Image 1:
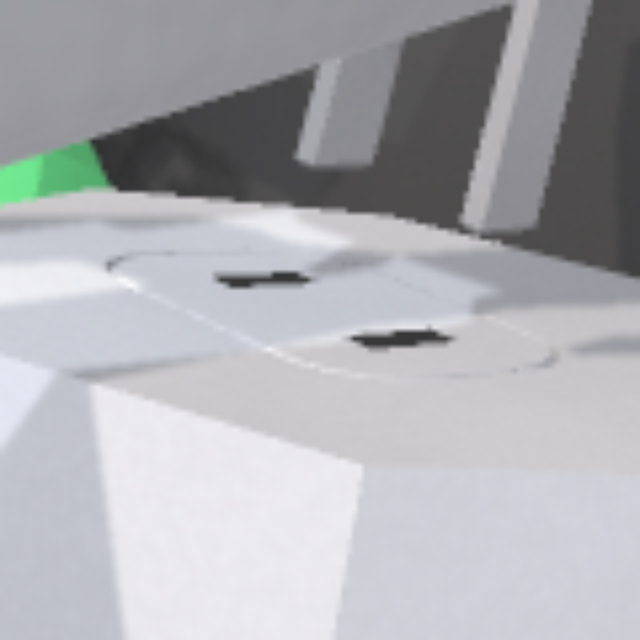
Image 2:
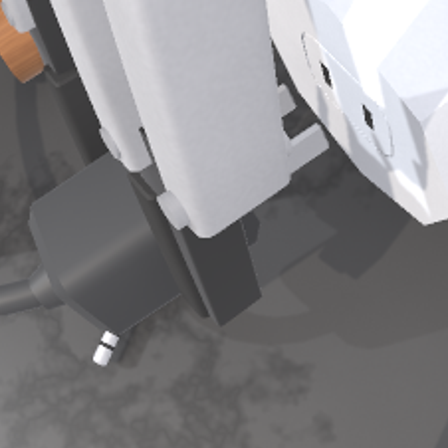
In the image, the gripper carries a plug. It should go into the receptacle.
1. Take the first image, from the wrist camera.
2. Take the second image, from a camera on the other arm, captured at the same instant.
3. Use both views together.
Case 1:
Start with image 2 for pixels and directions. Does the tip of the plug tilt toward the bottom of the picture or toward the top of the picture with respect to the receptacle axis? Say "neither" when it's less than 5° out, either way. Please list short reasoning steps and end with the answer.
Tip at [307, 114]
50 mm back along its center line: [89, 260]
If it were straight, that would be at [92, 271]
The difference has a component of 11.1 px toward the top of the picture
At about 5.46 px/mm, that's 11.1 / 5.46 = 2.0 mm
Its back end leans asin(2.0 / 50) = 2° that way, so its tip points toward the bottom of the picture
=> neither
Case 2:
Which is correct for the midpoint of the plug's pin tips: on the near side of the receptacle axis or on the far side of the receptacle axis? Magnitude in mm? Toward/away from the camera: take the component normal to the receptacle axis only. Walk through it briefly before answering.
Image 2: tip at [307, 114], receptacle at [346, 96]
Image 1: tip at [412, 197], receptacle at [330, 308]
Let g be the gap along the axis, d the offset away from image 2's camera, and s the offset downward in image 2
s ≈ -1.7 mm
In image 2 it looks 8.1 mm out along the axis: 0.97 g + 0.25 d = 8.1
In image 1 it looks 3.7 mm across the axis (right is positive): 0.96 d - 0.27 s = 3.7
Solving: g = 7.5 mm, d = 3.4 mm
=> far side, 3.4 mm
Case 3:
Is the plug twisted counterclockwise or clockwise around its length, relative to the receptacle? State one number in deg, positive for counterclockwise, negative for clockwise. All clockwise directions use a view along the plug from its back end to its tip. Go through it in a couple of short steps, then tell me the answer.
Across its tip, its midline runs from [289, 92] to [326, 136]
Matched to the receptacle, that would run from [287, 89] to [327, 140]
So it's rolled about 11° counterclockwise
=> 11
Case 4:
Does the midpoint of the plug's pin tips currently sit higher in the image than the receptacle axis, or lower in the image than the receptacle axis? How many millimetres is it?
higher, 1.7 mm
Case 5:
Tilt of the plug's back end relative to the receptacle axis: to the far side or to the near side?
far side
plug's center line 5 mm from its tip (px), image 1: [433, 117]
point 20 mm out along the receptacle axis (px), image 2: [261, 159]
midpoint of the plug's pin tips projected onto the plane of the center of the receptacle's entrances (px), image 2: [338, 91]
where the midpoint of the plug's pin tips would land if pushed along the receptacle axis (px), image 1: [390, 321]
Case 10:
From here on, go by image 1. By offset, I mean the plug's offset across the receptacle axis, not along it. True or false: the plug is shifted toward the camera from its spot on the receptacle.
True
